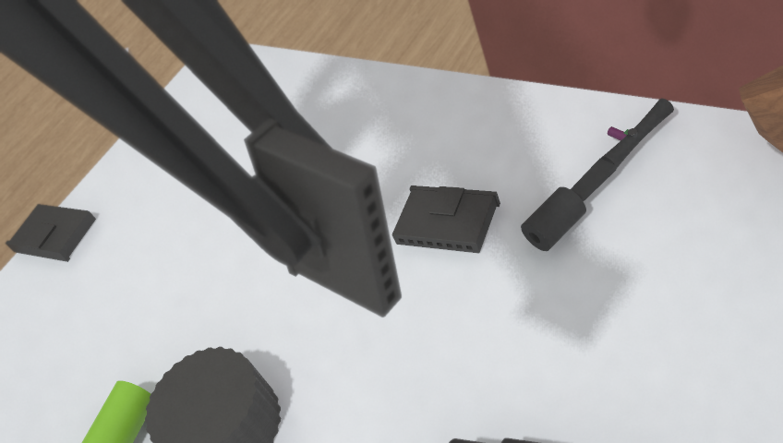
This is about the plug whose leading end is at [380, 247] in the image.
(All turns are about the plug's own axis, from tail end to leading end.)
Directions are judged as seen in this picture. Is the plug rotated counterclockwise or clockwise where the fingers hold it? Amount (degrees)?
Clockwise, 6°
